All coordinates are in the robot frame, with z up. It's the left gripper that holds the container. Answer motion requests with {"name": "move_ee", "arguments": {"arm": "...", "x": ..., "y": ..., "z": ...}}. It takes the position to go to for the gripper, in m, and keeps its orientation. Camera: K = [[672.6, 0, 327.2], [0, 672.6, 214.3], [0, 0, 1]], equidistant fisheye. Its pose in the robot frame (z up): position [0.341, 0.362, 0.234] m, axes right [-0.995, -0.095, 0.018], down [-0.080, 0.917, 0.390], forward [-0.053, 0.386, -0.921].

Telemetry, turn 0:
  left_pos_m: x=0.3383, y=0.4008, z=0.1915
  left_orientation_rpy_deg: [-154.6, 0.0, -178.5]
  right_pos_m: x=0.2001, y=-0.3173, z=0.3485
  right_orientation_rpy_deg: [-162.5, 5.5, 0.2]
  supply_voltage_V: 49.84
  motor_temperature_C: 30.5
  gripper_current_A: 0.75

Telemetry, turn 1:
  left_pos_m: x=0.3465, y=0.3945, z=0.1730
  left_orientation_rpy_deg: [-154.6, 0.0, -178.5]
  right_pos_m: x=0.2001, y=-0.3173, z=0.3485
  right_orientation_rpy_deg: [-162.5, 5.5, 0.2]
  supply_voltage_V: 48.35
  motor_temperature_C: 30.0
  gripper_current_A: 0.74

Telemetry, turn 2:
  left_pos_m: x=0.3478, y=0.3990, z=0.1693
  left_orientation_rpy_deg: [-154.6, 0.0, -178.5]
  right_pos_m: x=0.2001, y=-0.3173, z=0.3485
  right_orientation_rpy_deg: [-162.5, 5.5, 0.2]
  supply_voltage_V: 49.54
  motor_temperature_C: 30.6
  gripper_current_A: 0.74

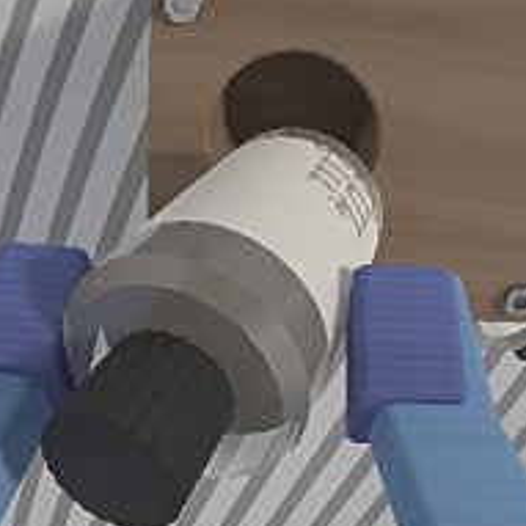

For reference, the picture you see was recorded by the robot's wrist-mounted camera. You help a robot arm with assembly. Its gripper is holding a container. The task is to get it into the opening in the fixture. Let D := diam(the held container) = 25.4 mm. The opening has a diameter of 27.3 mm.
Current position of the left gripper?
x=0.3478, y=0.3990, z=0.1693

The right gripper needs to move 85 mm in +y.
{"name": "move_ee", "arguments": {"arm": "right", "x": 0.2001, "y": -0.2323, "z": 0.3485}}
